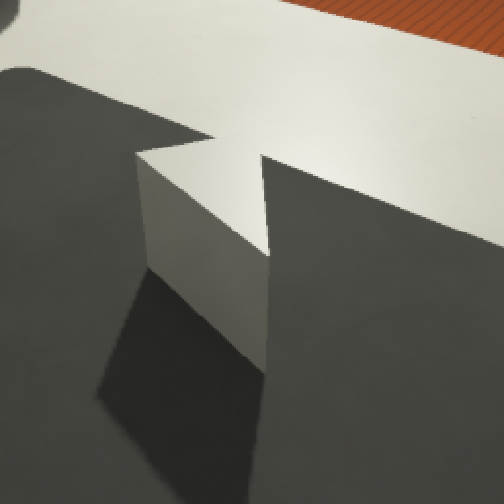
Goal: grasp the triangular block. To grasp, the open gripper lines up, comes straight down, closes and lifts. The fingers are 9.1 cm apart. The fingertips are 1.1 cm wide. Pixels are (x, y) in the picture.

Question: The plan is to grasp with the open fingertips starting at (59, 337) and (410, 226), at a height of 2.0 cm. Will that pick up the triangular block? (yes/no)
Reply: yes
